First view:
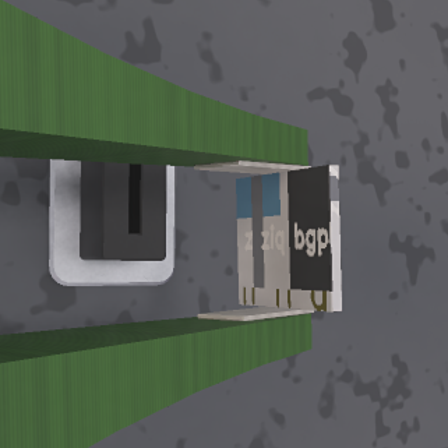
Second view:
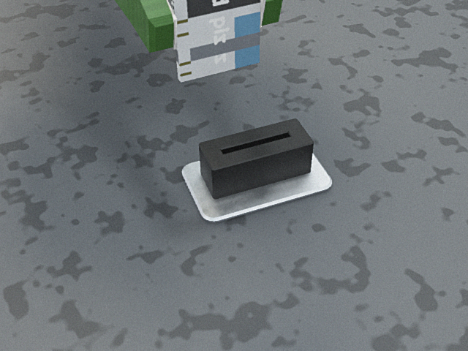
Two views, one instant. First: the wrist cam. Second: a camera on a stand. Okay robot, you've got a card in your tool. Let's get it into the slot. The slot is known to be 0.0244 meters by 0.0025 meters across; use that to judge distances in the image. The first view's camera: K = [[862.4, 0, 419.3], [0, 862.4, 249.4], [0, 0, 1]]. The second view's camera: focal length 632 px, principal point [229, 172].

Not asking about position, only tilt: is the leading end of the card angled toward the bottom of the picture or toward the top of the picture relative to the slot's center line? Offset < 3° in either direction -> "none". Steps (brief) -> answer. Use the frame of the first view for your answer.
Leading end at [241, 241]
30 mm back along its center line: [328, 238]
If it were straight, that would be at [329, 239]
The difference has a component of 0.9 px toward the top of the picture
At about 6.04 px/mm, that's 0.9 / 6.04 = 0.1 mm
Its rear end leans asin(0.1 / 30) = 0° that way
Final answer: none

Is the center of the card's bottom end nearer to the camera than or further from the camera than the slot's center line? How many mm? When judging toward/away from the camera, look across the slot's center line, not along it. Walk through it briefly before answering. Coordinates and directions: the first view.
The first view: leading end at [241, 241], slot at [135, 177]
The second view: leading end at [219, 70], slot at [256, 142]
Let g be the gap along the axis, d the offset away from the first view's camera, and s the offset downward in the first view
s ≈ 15.1 mm
In the first view it looks 16.5 mm out along the axis: 0.38 g + 0.92 d - 0.09 s = 16.5
In the second view it looks 20.1 mm out along the axis: 0.76 g - 0.56 d - 0.34 s = 20.1
Solving: g = 36.4 mm, d = 4.4 mm
Final answer: Further, 4.4 mm
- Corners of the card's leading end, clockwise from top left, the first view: [235, 179], [245, 179], [248, 303], [238, 304]
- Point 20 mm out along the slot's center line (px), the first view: [174, 170]
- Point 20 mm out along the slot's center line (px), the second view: [257, 94]
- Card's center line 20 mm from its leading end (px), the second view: [217, 6]
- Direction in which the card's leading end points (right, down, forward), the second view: [0.02, 0.73, 0.68]
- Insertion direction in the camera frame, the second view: [0.02, 0.72, 0.69]
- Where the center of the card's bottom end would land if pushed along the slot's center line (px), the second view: [222, 165]
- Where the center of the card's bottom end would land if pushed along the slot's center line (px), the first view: [162, 243]

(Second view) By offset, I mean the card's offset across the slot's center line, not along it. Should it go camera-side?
No.

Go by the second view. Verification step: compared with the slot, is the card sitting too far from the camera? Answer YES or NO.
NO
